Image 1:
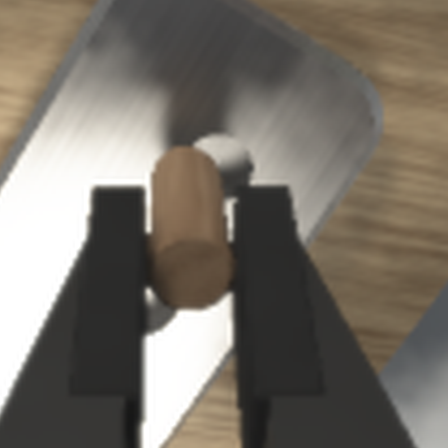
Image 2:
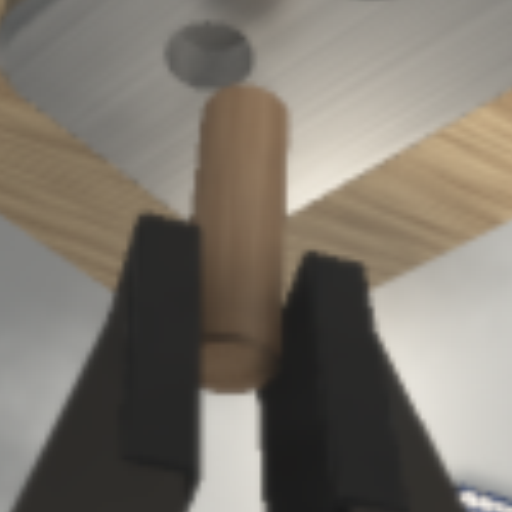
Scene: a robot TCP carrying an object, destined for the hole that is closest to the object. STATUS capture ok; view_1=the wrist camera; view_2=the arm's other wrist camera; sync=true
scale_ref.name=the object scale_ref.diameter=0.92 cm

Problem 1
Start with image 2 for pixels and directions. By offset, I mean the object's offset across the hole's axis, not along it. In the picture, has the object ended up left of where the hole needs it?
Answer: No

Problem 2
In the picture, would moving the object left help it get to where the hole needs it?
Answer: Yes

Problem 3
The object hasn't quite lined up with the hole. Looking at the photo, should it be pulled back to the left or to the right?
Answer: It should be pulled back to the left.

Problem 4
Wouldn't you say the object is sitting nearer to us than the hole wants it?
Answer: No
